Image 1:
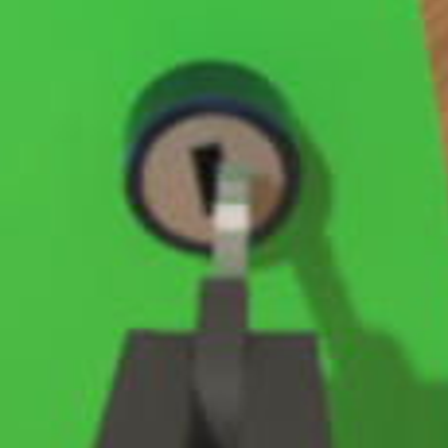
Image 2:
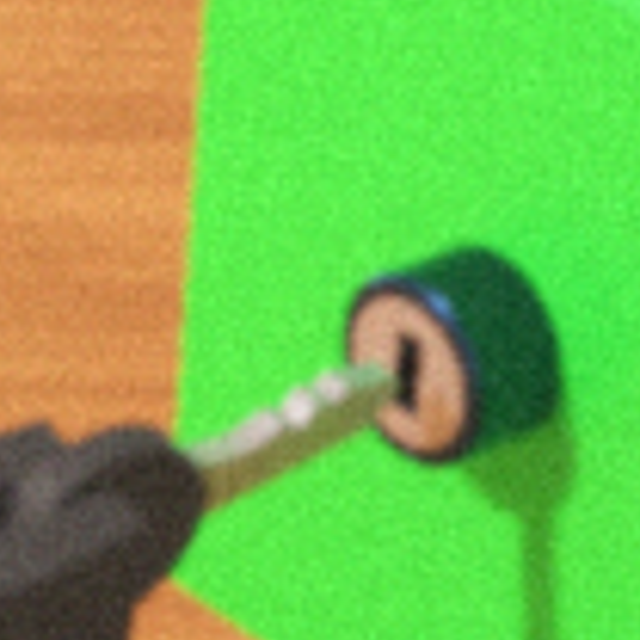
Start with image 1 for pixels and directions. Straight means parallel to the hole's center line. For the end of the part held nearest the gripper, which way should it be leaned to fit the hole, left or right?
right
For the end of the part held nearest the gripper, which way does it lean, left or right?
left
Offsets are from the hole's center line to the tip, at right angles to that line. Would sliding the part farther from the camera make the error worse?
No
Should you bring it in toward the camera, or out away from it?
Out away from it
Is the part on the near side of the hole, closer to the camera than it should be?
Yes
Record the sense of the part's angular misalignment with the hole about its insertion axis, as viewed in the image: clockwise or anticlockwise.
clockwise
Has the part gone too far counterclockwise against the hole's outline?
No
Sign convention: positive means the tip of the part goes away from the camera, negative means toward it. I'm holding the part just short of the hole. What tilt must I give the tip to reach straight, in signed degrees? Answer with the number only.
14
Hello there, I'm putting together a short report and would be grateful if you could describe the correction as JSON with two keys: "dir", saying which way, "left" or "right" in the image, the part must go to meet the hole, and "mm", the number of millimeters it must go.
{"dir": "left", "mm": 2.1}
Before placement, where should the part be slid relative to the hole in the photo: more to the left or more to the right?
It should be slid more to the left.
